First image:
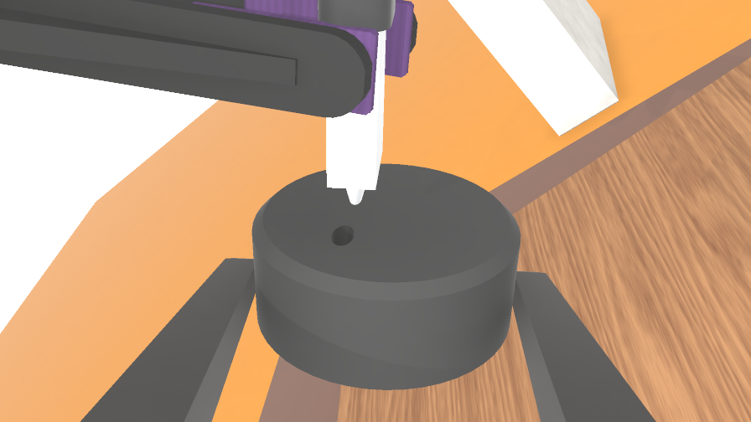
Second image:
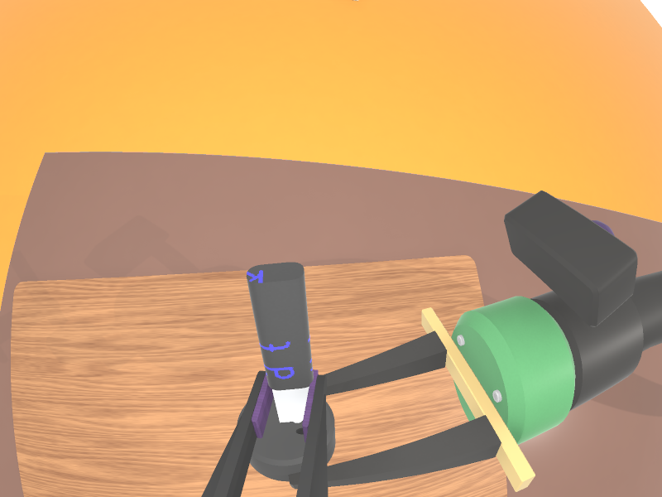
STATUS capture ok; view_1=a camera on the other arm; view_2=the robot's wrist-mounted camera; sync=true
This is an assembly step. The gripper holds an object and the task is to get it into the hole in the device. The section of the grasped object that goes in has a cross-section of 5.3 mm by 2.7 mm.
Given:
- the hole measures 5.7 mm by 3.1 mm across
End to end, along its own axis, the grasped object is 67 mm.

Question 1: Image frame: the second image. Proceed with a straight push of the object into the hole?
No. Turn the object 3° clockwise, as seen from its rear end. Move the object 1.4 mm right and 1.6 mm towards the camera. Then push it straight in.
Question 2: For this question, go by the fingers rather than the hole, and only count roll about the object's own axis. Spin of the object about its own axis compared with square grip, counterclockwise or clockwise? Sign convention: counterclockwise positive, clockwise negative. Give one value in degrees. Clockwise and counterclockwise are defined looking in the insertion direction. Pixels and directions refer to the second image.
13
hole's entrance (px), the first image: [342, 235]
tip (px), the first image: [355, 199]
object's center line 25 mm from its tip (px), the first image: [357, 16]
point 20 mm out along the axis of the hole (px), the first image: [343, 97]
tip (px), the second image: [297, 421]
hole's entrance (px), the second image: [303, 431]
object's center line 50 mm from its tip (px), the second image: [281, 321]
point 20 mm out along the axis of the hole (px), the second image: [298, 400]
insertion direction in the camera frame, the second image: [0.03, 0.87, 0.49]
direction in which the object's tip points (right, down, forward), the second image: [0.03, 0.87, 0.49]
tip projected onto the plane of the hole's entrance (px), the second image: [298, 428]
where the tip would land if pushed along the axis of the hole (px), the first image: [355, 230]
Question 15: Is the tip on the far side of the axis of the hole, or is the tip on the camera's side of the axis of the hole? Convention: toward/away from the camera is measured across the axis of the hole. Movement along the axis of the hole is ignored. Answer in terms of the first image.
far side
